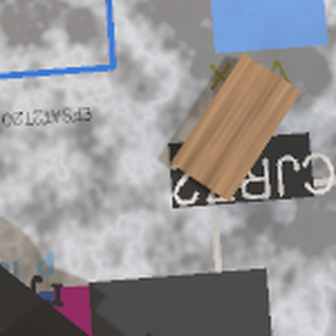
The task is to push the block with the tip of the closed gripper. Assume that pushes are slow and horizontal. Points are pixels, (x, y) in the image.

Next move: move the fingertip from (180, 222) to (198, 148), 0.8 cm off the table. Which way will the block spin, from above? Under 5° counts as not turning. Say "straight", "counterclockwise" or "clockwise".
clockwise
